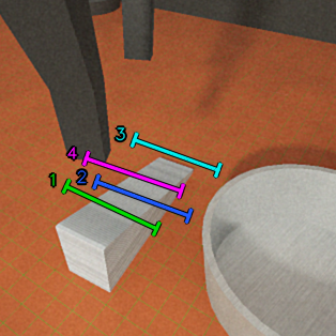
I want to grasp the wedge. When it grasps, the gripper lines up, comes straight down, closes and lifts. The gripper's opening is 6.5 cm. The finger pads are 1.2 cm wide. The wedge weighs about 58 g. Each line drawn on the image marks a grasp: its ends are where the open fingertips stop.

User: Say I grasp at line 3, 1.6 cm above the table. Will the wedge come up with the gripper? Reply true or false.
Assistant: false
